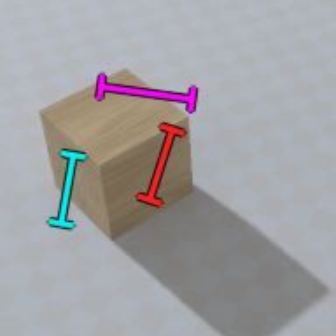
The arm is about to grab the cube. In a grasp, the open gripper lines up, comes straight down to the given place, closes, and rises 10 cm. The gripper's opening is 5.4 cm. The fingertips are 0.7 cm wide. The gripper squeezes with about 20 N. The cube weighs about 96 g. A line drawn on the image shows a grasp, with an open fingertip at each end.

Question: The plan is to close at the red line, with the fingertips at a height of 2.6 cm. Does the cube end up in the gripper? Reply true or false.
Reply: false
